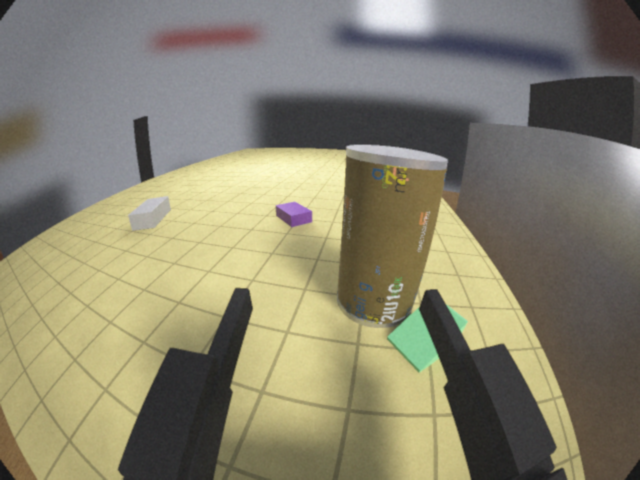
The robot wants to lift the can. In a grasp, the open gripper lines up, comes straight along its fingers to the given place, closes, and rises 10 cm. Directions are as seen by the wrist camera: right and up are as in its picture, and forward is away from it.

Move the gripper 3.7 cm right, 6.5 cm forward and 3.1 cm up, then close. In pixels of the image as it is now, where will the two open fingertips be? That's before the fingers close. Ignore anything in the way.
[326, 234] and [430, 237]

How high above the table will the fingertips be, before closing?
5.9 cm

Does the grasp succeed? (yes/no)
yes
